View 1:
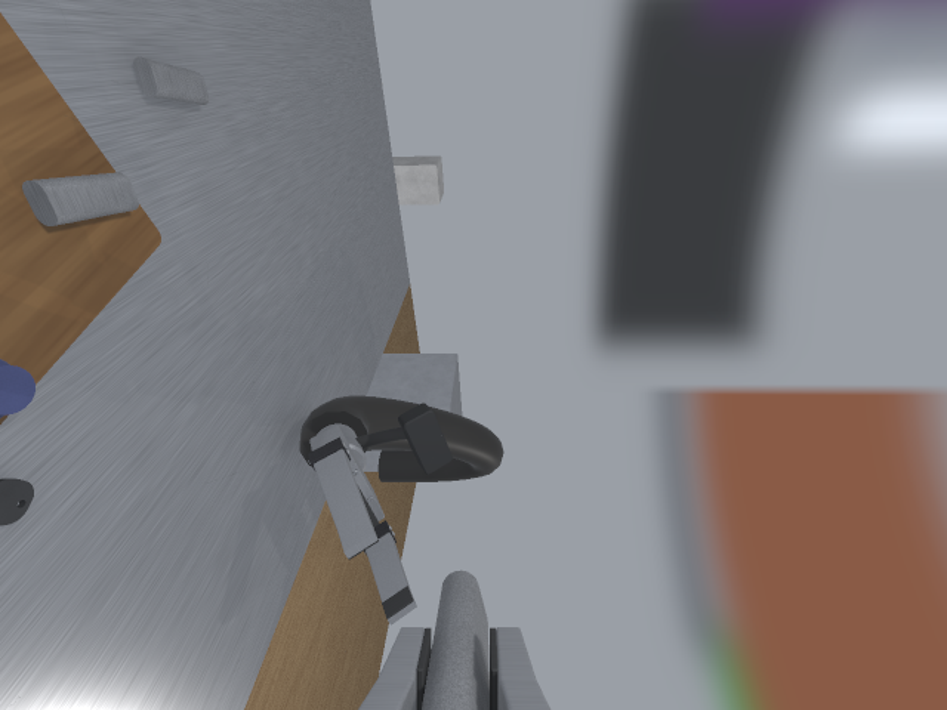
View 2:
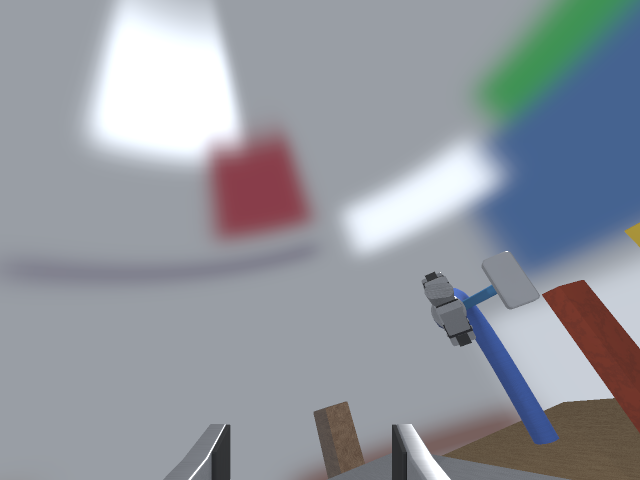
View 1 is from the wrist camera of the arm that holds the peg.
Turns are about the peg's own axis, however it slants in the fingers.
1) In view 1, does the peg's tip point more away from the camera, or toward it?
Away
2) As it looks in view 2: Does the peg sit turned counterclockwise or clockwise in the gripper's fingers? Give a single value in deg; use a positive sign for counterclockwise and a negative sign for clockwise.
-15
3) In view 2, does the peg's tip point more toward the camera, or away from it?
Toward
